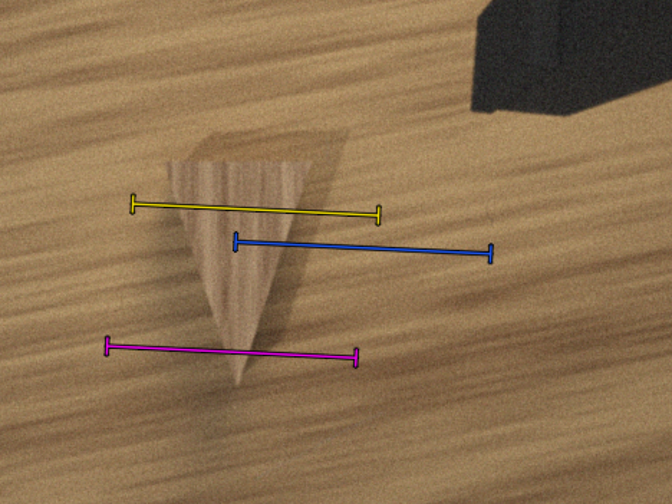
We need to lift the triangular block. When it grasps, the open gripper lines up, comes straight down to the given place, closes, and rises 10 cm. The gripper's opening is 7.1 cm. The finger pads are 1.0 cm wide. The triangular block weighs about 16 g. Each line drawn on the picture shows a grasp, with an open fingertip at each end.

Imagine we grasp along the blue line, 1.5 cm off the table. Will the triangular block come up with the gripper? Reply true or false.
false
